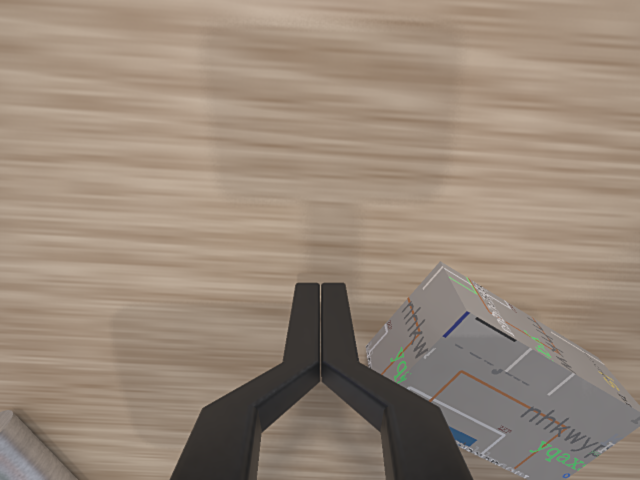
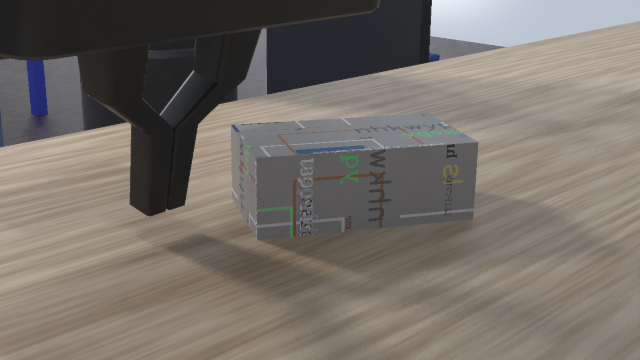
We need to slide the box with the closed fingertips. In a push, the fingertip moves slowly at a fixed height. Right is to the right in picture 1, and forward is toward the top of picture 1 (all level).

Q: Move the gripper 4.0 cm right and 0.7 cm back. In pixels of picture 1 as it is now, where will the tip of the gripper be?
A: (451, 313)

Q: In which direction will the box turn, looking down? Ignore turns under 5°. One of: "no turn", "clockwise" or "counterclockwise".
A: clockwise

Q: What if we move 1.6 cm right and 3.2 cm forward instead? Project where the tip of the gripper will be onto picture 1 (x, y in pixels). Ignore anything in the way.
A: (380, 193)

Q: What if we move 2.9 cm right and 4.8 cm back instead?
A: (404, 409)

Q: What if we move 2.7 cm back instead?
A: (320, 362)

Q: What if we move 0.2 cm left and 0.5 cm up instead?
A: (312, 304)
